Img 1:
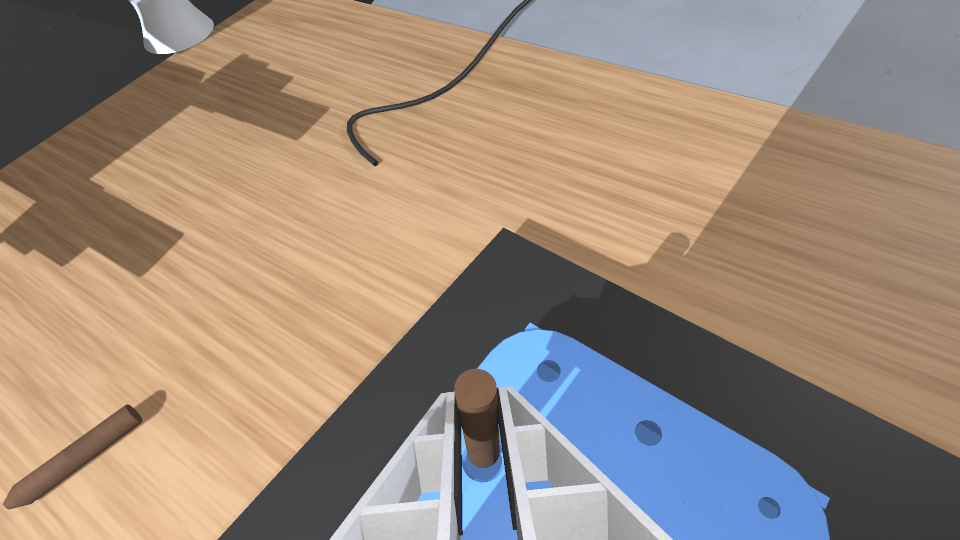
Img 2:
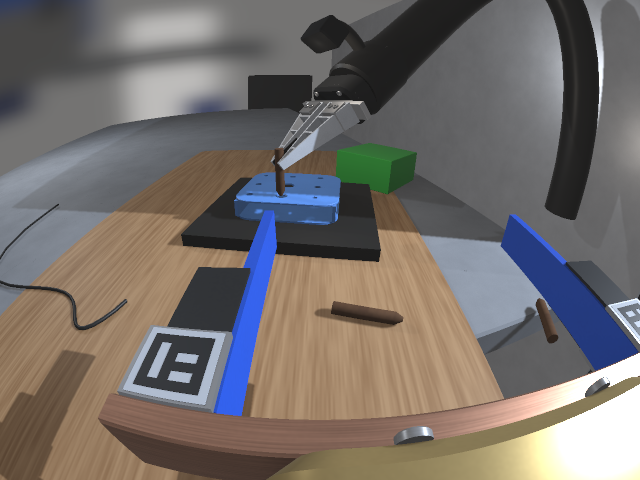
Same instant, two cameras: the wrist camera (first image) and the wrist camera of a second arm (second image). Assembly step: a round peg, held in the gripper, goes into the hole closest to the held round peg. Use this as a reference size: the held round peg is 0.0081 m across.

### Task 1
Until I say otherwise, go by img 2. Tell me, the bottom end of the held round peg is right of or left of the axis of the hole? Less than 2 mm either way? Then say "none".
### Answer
none
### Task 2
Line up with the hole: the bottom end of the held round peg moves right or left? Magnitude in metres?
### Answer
Right, 0.0006 m
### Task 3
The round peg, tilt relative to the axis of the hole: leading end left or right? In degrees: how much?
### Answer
Right, 2°
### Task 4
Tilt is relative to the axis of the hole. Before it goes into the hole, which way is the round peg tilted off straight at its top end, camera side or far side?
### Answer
Far side
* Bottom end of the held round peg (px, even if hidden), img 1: (484, 457)
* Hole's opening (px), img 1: (483, 459)
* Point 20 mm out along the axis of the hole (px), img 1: (474, 433)
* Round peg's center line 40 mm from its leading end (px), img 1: (476, 394)
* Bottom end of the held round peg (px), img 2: (280, 195)
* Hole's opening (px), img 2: (281, 195)
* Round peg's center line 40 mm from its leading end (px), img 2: (279, 152)
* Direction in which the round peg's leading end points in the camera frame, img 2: [0.00, 0.90, 0.43]
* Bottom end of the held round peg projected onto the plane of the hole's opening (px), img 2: (280, 195)
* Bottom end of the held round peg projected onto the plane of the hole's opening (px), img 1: (484, 457)
